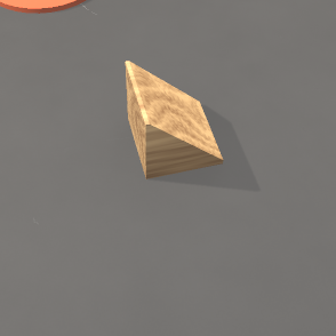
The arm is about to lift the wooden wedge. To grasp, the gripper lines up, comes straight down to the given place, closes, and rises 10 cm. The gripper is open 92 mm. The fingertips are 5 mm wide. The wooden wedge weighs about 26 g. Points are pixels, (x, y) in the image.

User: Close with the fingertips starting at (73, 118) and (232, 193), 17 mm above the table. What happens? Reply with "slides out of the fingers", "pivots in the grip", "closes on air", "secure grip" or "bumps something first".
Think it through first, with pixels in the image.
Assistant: Way in: clear.
The fingers overlap it by 27 mm from their tips.
They meet a corner or a slope.
That's too steep for friction to hold.
Answer: slides out of the fingers
